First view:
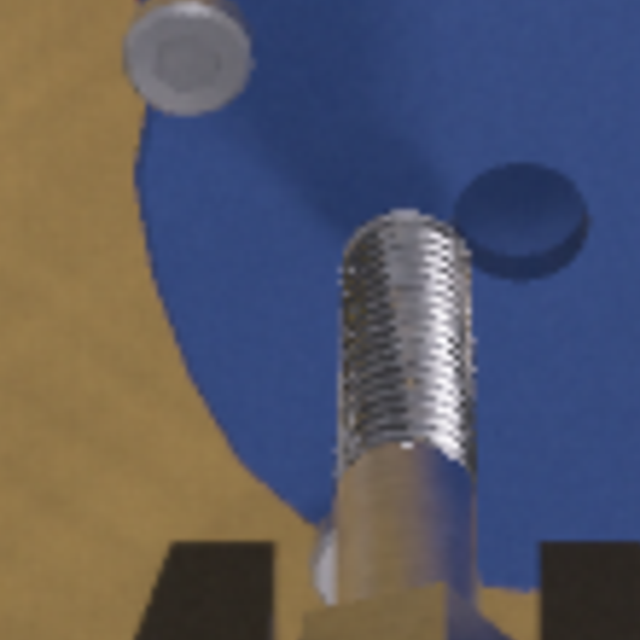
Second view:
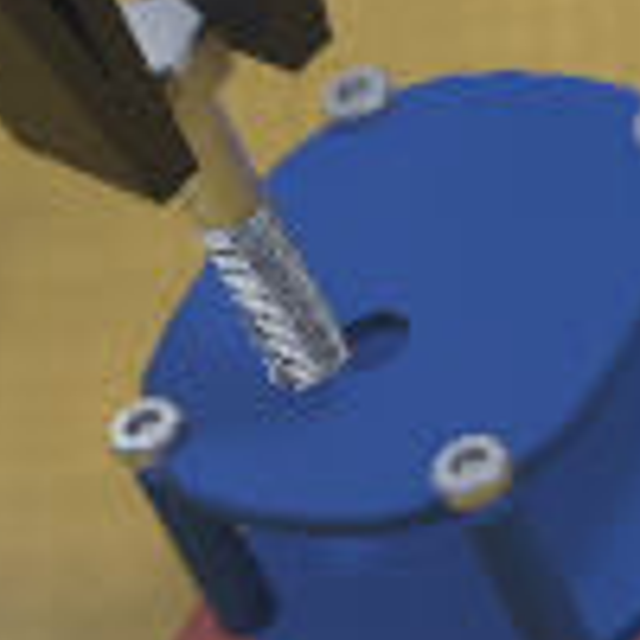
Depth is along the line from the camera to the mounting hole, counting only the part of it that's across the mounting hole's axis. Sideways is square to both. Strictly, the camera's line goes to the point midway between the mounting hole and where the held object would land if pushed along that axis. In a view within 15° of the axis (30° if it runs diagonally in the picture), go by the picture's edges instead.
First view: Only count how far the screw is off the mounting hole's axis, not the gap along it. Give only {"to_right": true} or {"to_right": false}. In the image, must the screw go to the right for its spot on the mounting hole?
{"to_right": true}
